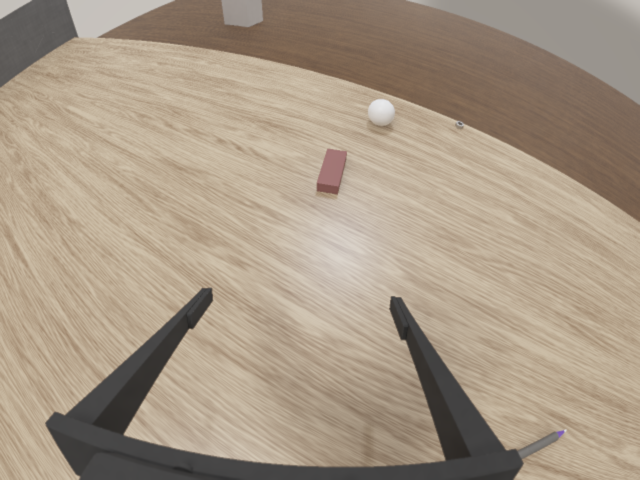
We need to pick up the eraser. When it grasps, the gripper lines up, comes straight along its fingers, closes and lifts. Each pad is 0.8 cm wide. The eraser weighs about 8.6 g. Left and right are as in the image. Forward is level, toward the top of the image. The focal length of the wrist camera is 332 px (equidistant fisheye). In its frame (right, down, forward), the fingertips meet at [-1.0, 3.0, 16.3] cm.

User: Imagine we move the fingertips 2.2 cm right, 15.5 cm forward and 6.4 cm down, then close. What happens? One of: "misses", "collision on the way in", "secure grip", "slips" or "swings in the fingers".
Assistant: secure grip

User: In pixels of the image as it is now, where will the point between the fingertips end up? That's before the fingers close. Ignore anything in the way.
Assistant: [332, 174]
